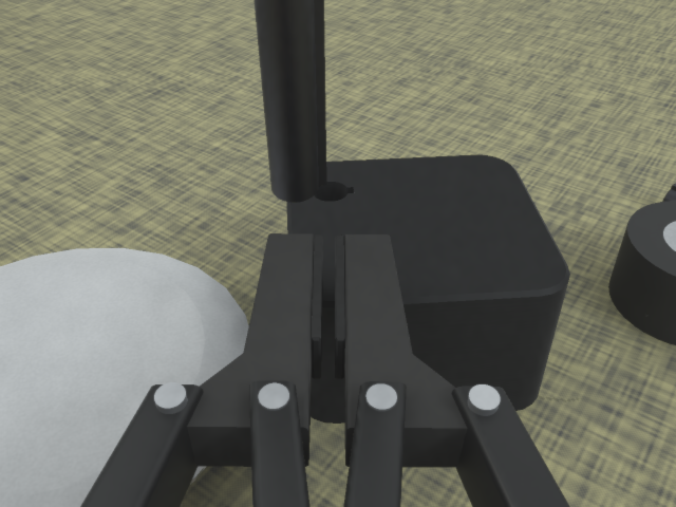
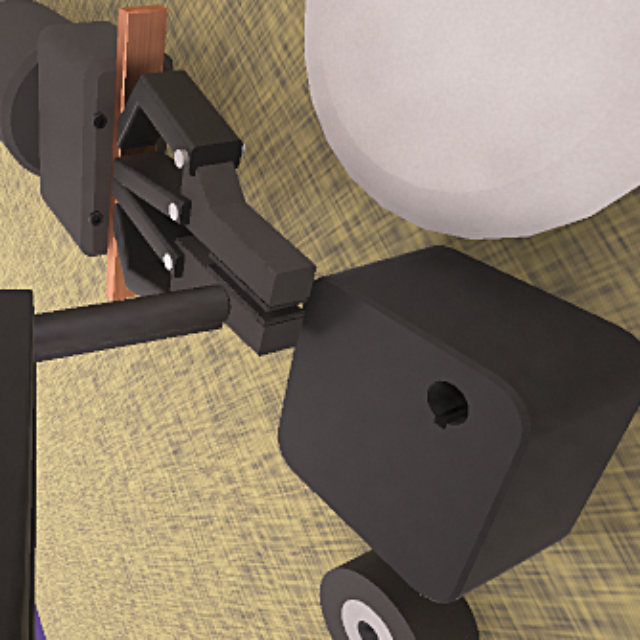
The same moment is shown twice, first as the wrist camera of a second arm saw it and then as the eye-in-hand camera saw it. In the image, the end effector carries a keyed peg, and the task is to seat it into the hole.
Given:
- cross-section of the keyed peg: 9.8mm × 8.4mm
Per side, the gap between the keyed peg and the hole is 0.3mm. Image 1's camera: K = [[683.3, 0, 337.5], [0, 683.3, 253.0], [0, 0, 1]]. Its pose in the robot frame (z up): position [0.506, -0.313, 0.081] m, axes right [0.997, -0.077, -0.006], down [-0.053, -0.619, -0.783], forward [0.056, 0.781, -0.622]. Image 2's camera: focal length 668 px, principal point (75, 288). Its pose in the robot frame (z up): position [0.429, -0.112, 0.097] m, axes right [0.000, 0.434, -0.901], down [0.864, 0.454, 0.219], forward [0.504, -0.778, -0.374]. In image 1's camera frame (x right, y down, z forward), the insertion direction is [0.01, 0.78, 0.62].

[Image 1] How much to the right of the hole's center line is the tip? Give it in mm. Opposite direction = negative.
-7.2

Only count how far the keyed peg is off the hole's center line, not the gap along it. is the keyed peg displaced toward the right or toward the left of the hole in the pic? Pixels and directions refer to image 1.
toward the left

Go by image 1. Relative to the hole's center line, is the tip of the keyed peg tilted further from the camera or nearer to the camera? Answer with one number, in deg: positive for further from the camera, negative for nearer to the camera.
8

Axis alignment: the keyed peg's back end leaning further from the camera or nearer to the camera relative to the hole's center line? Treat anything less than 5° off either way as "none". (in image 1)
nearer

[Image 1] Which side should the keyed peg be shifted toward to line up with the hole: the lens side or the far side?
the far side

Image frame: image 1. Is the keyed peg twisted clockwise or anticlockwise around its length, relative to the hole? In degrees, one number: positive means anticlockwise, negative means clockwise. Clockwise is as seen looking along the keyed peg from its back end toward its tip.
12

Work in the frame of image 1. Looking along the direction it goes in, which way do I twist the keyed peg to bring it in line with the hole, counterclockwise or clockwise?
Twist it 12° clockwise.
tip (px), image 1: (295, 188)
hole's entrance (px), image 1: (330, 191)
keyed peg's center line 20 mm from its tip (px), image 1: (289, 92)
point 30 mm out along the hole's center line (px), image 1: (328, 76)
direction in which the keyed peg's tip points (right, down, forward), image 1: [0.00, 0.69, 0.73]
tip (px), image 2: (222, 302)
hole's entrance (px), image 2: (447, 403)
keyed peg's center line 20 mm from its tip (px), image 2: (136, 317)
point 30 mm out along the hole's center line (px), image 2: (329, 451)
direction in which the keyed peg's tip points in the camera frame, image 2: [0.95, -0.15, 0.26]
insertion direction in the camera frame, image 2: [0.90, -0.22, 0.37]
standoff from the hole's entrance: 26.1 mm
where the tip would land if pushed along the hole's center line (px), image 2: (314, 277)
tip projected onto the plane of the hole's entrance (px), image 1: (301, 297)
